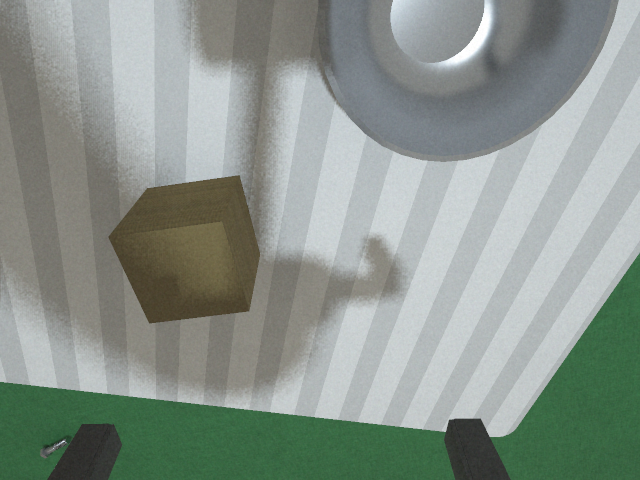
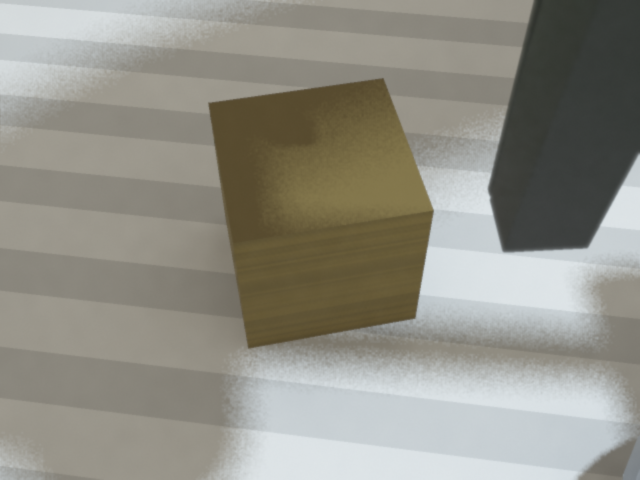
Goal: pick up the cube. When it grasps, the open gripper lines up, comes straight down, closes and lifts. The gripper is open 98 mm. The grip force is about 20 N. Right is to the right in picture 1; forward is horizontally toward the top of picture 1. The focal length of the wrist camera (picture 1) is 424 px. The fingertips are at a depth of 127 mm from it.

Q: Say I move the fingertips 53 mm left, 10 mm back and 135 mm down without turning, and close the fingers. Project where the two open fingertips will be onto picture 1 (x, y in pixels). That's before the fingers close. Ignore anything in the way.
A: (122, 233) and (290, 231)

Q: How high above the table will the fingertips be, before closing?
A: 31 mm

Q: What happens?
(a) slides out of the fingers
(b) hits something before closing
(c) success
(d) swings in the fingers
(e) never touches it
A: c
